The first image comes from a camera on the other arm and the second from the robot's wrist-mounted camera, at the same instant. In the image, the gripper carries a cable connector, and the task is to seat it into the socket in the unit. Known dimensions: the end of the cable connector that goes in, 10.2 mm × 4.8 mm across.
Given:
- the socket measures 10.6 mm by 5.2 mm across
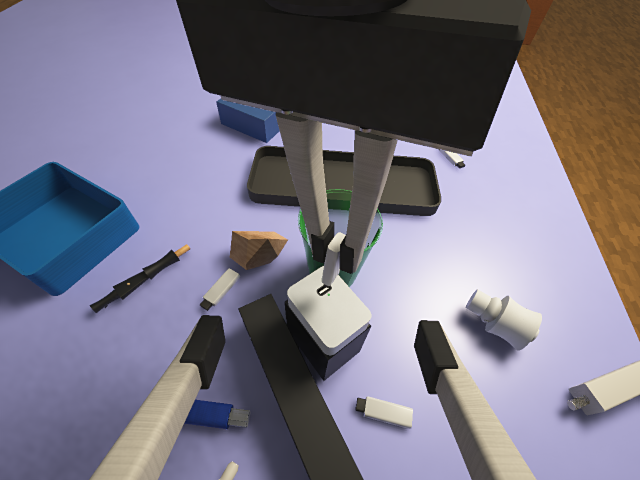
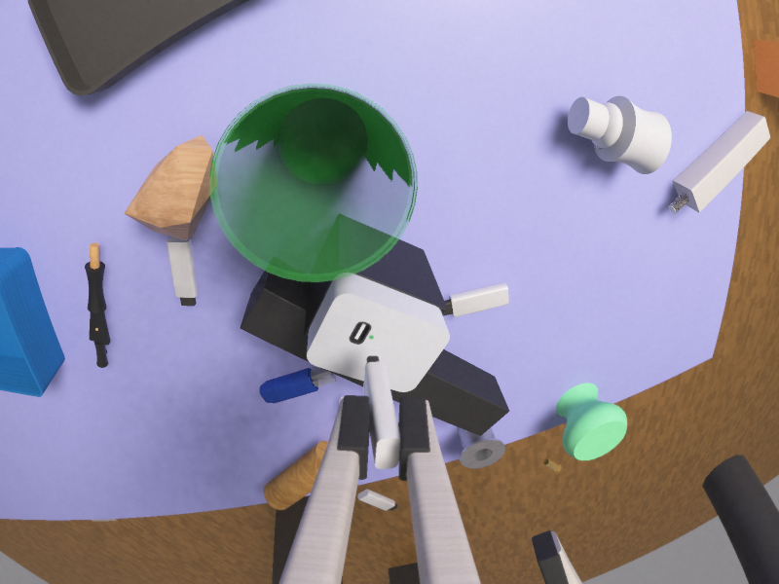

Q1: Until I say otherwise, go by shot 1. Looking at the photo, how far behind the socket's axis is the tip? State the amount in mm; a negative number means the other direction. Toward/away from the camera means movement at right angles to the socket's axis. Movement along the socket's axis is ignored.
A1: -3.3
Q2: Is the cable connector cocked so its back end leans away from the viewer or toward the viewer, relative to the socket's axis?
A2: Away
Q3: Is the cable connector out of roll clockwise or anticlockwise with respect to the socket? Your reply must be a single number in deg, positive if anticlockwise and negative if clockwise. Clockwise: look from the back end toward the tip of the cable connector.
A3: 22
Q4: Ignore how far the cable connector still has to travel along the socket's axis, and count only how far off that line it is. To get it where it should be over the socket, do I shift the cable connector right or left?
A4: left
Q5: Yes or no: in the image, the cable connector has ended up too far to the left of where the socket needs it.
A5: No
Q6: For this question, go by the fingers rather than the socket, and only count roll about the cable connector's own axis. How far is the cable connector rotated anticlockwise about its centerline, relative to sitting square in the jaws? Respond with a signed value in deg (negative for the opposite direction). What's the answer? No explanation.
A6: -3
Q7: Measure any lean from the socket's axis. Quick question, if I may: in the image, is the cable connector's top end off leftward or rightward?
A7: It is off 3° rightward.
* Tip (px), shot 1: (329, 282)
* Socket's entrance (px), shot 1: (324, 289)
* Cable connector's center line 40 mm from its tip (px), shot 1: (336, 248)
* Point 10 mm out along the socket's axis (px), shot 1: (324, 283)
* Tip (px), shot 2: (372, 365)
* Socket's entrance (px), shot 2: (360, 333)
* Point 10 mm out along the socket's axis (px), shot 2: (361, 347)
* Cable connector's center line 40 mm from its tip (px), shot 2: (385, 439)
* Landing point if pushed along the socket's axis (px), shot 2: (368, 336)
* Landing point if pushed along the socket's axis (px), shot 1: (327, 294)
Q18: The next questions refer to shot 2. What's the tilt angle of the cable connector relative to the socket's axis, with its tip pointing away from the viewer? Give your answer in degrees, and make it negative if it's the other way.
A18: 3
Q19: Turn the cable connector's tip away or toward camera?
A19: toward
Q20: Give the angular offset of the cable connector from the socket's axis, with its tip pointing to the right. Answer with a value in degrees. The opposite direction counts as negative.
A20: -2
